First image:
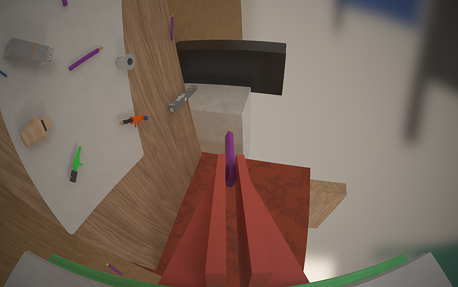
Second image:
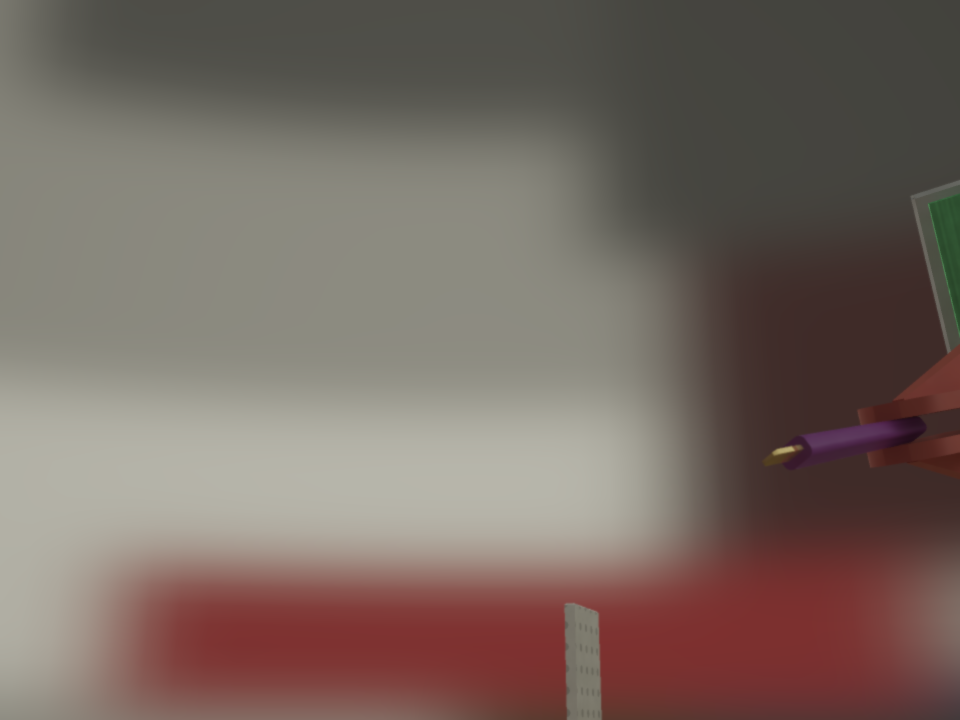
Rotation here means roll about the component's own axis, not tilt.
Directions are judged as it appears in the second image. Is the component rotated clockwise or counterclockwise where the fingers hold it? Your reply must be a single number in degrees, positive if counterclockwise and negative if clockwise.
27.0
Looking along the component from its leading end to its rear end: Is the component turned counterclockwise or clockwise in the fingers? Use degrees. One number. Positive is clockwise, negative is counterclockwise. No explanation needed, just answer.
-27.0
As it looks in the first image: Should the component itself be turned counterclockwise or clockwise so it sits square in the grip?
counterclockwise
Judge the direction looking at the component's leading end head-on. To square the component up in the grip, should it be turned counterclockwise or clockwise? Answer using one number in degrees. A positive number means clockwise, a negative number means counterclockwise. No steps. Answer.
27.0
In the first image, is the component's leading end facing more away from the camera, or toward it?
away
